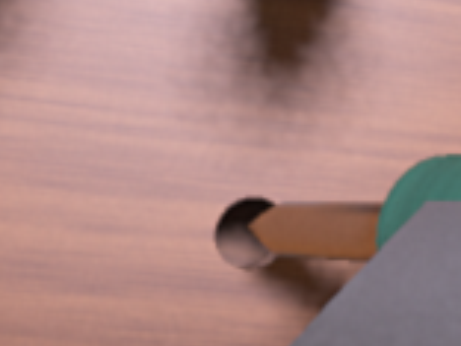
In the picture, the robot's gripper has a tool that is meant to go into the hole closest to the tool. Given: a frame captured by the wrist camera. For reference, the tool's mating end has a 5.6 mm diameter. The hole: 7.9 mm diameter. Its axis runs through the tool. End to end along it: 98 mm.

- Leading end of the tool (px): (252, 227)
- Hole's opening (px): (251, 232)
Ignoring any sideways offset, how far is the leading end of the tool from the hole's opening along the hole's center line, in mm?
Can't tell exactly from nearly end-on: probably 0 to 18 mm. A look from the side would help.
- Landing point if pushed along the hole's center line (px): (248, 226)
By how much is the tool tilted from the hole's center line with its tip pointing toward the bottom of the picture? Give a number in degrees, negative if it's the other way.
-0.7
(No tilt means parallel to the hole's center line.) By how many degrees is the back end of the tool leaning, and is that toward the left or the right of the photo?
21.6°, toward the right.
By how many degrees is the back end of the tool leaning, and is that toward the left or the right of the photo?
21.6°, toward the right.
